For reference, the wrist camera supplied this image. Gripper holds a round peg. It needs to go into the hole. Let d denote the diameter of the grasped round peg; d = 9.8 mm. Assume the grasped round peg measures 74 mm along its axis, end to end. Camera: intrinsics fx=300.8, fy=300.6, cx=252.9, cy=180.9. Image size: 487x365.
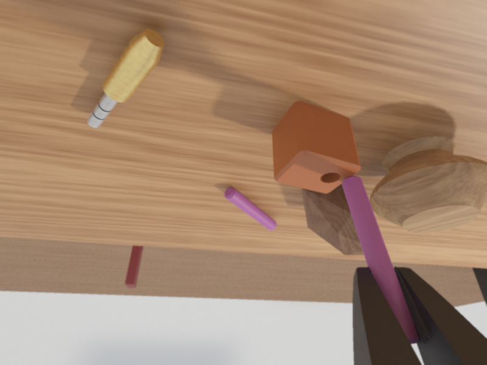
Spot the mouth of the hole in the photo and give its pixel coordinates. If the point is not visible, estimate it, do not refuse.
(330, 177)
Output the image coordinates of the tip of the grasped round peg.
(350, 179)
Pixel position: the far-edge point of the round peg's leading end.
(351, 182)
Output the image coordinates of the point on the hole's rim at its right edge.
(340, 176)
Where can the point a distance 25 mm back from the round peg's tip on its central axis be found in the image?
(365, 224)
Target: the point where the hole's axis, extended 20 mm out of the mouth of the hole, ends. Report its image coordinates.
(336, 214)
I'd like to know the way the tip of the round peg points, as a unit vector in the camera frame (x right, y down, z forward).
[-0.10, -0.83, 0.54]
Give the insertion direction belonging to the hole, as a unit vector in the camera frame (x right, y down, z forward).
[0.00, -0.86, 0.51]
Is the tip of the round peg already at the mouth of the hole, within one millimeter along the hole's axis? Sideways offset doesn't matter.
yes
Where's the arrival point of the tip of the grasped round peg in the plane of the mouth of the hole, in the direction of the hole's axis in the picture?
(350, 178)
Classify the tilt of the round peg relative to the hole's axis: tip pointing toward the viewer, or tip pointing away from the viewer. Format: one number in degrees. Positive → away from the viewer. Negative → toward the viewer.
0
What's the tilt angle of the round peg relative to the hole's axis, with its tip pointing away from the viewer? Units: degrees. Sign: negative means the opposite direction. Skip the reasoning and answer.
0
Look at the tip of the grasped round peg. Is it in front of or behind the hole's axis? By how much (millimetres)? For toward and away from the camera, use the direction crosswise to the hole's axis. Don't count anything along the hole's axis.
3.8 mm behind
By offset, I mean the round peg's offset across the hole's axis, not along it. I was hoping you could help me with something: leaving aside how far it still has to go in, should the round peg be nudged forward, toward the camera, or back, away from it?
forward
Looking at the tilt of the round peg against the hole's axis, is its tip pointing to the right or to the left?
left
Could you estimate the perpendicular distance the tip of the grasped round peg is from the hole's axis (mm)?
10.4
